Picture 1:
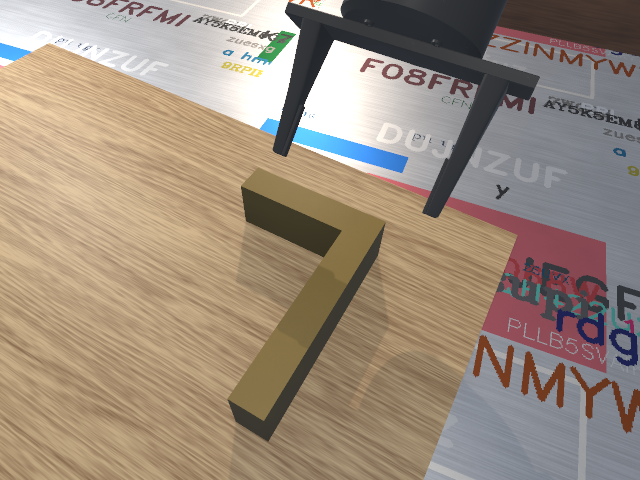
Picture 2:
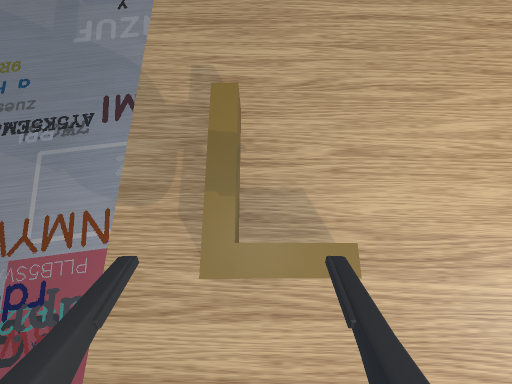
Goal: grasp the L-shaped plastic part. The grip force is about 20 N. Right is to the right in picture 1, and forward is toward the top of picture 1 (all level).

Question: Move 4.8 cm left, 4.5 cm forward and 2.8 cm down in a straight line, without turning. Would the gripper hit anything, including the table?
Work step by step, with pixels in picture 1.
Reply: Path of the gripper's tip: (350, 183) to (267, 162)
Height above the table: 6.2 cm to 3.4 cm
Nothing is in the way.
Answer: No
